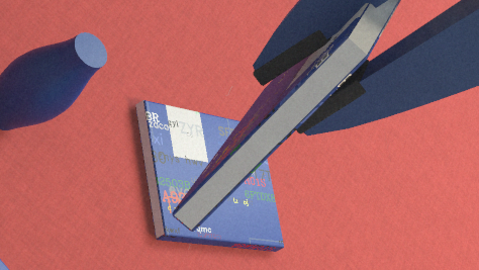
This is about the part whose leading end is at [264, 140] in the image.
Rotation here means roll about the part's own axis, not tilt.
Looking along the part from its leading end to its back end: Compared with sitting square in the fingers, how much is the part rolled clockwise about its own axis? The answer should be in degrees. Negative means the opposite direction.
-12

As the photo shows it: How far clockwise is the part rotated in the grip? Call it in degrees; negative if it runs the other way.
-12

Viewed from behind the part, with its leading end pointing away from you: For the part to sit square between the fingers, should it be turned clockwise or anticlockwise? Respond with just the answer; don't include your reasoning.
Anticlockwise
